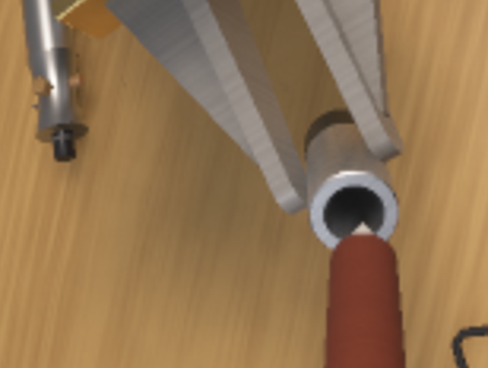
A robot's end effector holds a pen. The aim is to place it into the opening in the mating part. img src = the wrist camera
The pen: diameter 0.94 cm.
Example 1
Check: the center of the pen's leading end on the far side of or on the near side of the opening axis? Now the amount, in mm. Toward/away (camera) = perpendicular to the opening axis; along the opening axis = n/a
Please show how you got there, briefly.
Leading end at [363, 227], opening at [354, 214]
Gap along the axis ≈ 26.5 mm
Pushed straight in, it lands at [351, 167]
Its miss has a component of 46.5 px to the near side
Scale that way ≈ 5.26 px/mm
Offset = 46.5 / 5.26 = 8.8 mm
Answer: near side, 8.8 mm

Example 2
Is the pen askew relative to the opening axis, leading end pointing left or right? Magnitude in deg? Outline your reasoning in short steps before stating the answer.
Leading end at [363, 227]
30 mm back along its center line: [364, 324]
If it were straight, that would be at [380, 323]
The difference has a component of 16.4 px left
At about 8.12 px/mm, that's 16.4 / 8.12 = 2.0 mm
Its tail end leans asin(2.0 / 30) = 4° that way, so its leading end points right
Answer: right, 4 degrees
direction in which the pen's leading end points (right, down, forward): [0.02, -0.54, 0.84]
